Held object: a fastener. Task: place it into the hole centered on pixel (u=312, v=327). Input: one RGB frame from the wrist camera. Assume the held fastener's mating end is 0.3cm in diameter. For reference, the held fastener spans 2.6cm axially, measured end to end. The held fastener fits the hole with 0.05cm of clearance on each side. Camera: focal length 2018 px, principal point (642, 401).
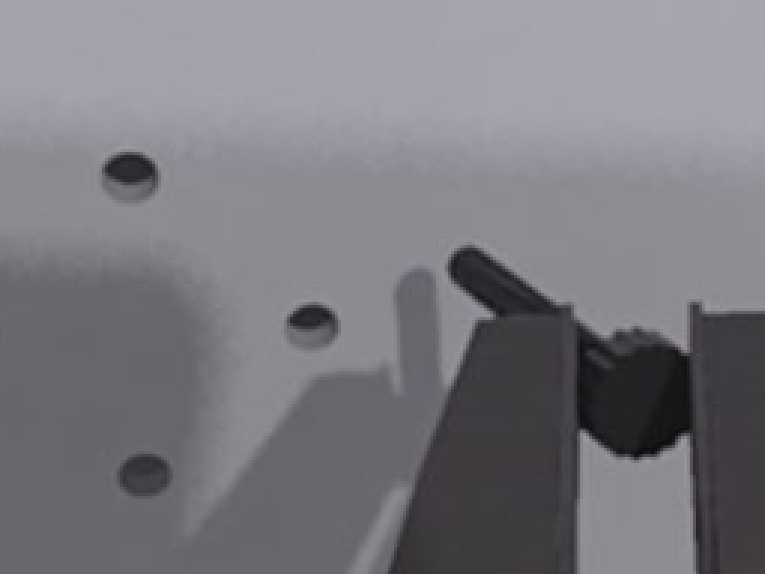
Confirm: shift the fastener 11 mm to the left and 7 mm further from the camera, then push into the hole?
Not yet. Swing the fastener's back end 16° to the left and 7° further from the camera, pivoting on its tip. Then make that move, and slide it straight in.
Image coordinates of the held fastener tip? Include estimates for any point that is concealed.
(466, 265)
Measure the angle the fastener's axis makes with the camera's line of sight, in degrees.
29°
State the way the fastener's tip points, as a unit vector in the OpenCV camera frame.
[-0.46, -0.35, 0.82]
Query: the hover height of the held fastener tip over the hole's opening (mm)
9 mm
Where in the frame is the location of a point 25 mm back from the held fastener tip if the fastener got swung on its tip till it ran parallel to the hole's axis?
(537, 480)
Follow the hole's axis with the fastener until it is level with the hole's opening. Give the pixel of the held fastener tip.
(445, 202)
